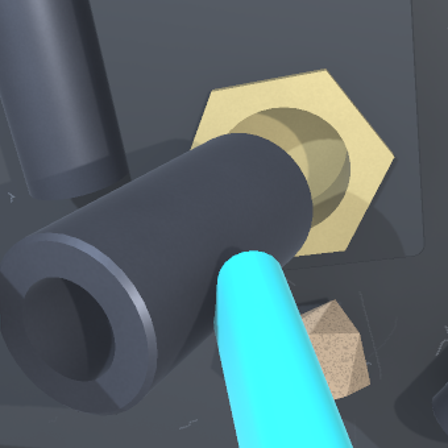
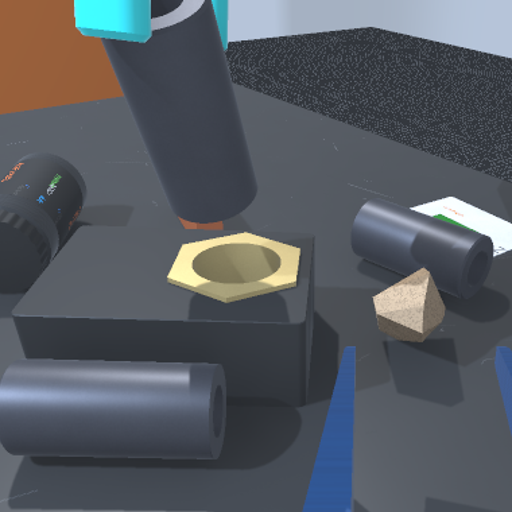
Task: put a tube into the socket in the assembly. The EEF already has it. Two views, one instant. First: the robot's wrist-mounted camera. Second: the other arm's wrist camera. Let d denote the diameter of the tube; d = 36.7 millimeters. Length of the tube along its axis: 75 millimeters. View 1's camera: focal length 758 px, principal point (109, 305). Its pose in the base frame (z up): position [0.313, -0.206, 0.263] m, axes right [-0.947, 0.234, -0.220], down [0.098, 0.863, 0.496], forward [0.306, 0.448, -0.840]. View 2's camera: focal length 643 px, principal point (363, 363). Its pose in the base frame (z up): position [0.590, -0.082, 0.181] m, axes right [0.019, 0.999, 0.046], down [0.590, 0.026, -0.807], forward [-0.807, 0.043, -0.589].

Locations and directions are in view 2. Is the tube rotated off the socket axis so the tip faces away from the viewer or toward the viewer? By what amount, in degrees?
away, 18.5°

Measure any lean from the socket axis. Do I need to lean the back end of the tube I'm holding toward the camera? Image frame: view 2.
No.

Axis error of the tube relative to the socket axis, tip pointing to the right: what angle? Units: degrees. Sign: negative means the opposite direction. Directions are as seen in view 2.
10.0

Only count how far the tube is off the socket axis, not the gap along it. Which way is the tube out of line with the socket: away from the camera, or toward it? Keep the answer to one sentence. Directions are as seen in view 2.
It is out of line toward the camera.

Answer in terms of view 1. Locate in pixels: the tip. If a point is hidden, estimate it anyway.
(242, 204)

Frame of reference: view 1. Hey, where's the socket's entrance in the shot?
(280, 173)

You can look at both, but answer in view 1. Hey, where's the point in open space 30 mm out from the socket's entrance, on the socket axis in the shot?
(277, 214)

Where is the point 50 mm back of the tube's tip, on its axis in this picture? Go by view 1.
(139, 278)

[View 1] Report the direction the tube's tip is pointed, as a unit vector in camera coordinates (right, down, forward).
[0.55, -0.40, 0.73]

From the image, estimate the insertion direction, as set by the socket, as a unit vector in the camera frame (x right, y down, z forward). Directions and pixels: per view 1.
[0.22, -0.50, 0.84]

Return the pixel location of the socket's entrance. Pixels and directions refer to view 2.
(237, 262)

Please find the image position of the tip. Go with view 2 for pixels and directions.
(213, 191)

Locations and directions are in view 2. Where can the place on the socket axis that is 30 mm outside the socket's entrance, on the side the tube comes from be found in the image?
(232, 198)

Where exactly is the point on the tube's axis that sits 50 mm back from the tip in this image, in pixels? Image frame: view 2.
(175, 77)

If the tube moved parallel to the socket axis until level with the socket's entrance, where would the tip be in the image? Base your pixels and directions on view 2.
(220, 269)

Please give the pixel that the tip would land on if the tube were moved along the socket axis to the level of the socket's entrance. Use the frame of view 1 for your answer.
(251, 158)
